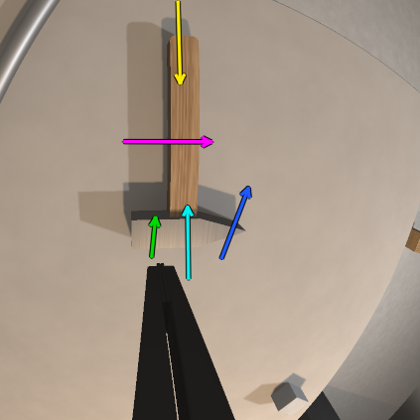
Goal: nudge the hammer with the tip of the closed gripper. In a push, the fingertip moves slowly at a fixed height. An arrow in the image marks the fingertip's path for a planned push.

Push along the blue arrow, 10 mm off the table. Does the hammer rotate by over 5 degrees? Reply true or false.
true
